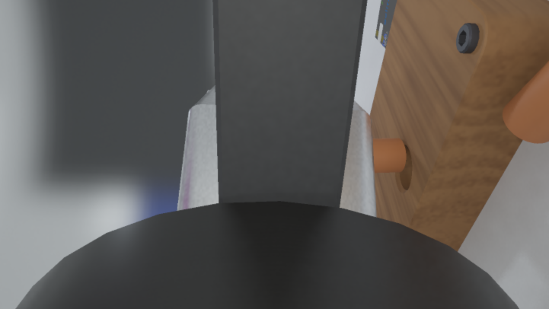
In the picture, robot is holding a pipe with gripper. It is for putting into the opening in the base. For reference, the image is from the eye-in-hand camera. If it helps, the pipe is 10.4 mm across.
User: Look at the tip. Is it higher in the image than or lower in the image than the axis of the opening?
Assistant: Higher

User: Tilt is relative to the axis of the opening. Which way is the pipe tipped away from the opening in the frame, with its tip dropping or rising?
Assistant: rising

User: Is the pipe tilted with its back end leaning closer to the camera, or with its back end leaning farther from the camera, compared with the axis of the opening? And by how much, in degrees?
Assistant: Closer, 6.6 degrees

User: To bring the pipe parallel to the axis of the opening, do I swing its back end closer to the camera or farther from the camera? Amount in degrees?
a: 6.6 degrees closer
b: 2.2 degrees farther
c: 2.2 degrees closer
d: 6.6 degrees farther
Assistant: d

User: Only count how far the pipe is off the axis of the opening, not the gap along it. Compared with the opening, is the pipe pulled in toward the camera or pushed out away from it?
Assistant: Pushed out

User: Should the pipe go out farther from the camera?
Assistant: No
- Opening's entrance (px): (403, 168)
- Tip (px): (398, 155)
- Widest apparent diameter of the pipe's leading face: 34 px
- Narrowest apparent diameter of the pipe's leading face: 15 px
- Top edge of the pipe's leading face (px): (397, 138)
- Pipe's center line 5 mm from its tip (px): (382, 155)
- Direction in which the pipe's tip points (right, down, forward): [0.99, -0.02, 0.12]

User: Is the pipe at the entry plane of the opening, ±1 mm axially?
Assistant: Yes
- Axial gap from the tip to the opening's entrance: 0.8 mm
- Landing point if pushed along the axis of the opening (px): (400, 155)
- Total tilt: 7.5 degrees
